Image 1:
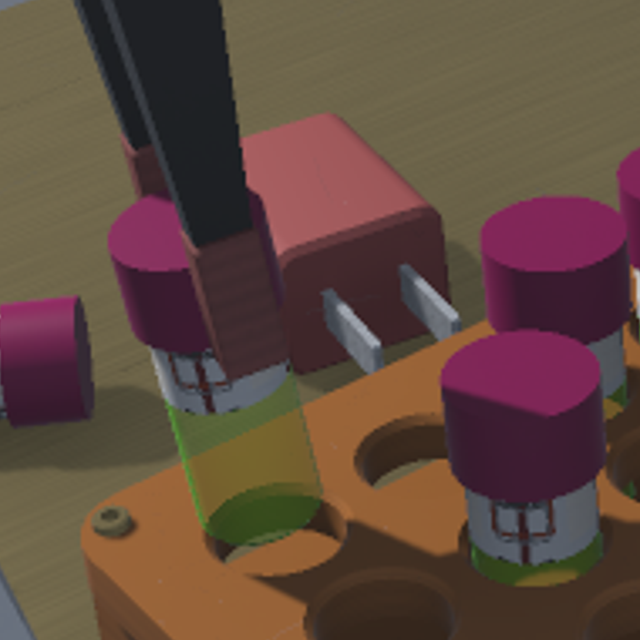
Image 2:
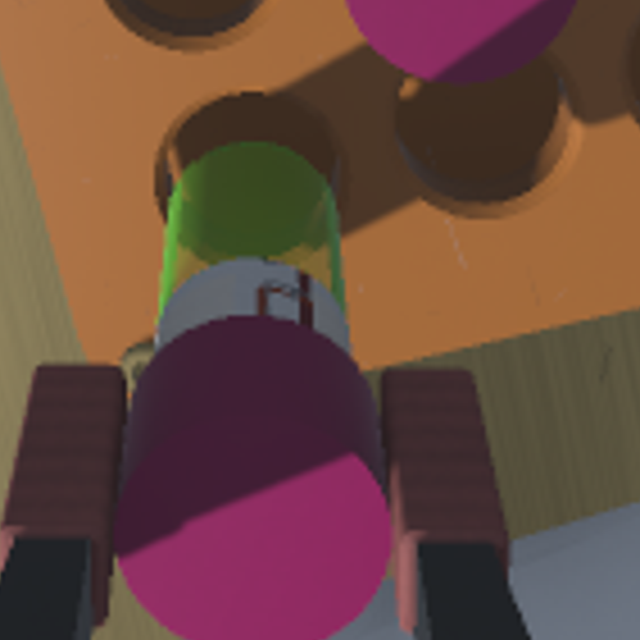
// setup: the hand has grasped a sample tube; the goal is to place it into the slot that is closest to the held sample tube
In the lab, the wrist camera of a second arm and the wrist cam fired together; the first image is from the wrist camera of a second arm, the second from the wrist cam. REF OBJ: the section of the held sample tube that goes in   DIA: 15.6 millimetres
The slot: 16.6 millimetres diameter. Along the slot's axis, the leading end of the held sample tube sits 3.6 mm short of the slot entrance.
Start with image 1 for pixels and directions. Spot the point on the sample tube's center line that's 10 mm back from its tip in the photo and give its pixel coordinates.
(244, 444)
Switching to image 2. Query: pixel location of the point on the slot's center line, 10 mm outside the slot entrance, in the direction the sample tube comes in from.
(252, 226)
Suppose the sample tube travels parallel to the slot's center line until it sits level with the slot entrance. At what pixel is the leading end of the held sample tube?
(252, 198)
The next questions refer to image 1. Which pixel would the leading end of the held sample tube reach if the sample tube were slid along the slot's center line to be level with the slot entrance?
(265, 532)
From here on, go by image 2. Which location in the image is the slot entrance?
(252, 180)
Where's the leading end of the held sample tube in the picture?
(252, 214)
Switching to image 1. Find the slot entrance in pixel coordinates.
(278, 527)
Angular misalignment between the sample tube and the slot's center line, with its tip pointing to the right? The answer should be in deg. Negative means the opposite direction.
5.2
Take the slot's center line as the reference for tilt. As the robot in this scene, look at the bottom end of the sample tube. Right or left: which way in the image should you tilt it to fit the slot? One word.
left
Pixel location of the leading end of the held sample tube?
(262, 508)
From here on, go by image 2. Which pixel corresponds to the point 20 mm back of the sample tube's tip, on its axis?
(252, 342)
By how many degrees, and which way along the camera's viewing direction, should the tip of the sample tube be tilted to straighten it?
5.4° away from the camera
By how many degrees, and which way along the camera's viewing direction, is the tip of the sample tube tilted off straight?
5.4° toward the camera
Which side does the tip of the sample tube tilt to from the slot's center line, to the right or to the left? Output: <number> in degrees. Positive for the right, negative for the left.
0.1
